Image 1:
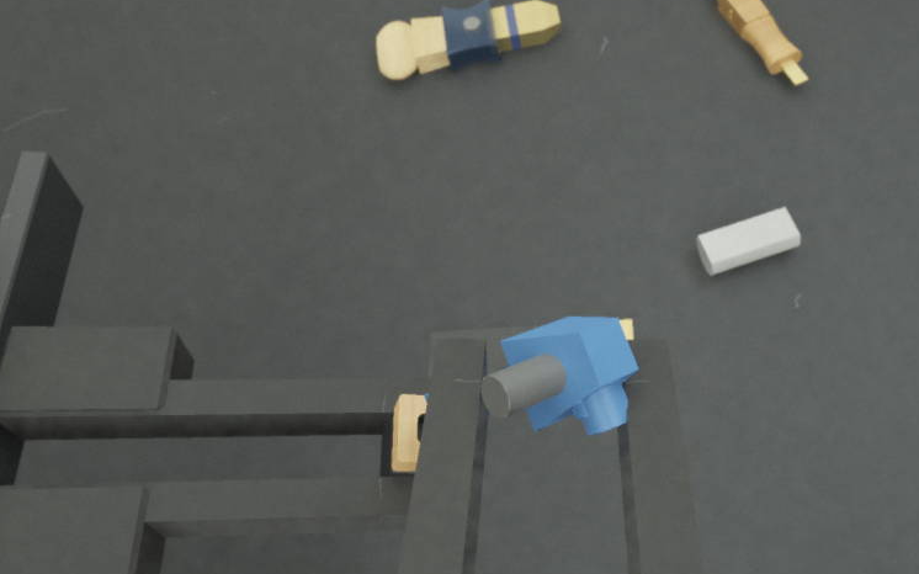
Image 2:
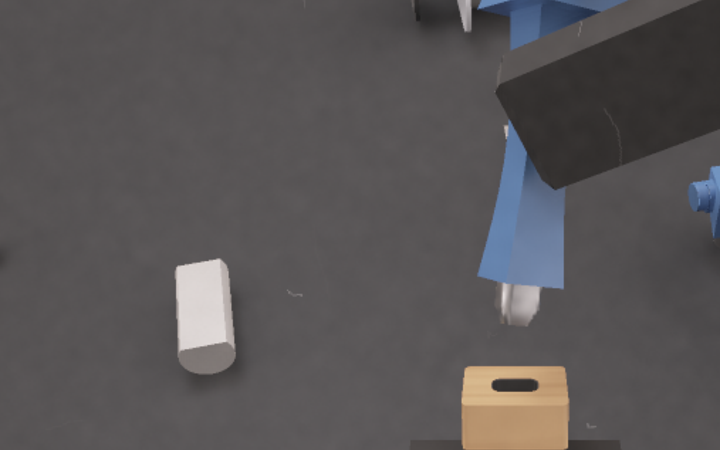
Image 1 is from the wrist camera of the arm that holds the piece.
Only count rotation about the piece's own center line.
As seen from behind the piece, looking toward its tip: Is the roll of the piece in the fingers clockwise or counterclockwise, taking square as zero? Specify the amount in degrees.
Counterclockwise, 26.5°
